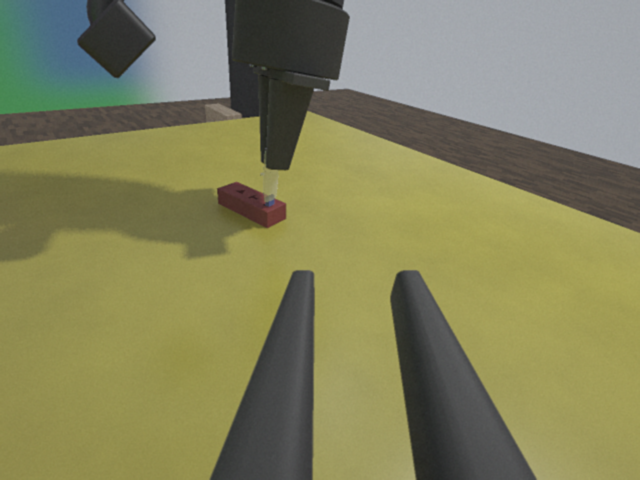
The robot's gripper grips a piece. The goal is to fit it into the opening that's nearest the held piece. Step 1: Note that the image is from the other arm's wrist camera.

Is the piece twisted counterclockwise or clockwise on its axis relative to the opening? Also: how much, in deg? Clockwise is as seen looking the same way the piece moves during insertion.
Can't tell exactly from this view: probably between 38 deg clockwise and 11 deg counterclockwise. I'd look again from closer, or from another side.
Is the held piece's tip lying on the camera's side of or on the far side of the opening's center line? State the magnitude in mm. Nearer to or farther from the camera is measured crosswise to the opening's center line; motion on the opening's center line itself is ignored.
Camera's side, 3.6 mm
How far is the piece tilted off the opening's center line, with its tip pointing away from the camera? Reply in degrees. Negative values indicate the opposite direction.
4
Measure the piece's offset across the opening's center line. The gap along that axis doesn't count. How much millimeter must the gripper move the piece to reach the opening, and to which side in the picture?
1.5 mm to the left
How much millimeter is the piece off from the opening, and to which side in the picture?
1.5 mm to the right
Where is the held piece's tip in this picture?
(270, 204)
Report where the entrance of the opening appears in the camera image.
(268, 204)
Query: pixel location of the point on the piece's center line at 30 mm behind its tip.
(271, 171)
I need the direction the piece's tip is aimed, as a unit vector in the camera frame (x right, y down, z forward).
[-0.11, 0.80, 0.59]
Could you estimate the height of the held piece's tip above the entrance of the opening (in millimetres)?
1.4 mm
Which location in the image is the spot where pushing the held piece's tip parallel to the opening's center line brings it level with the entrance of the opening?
(270, 206)
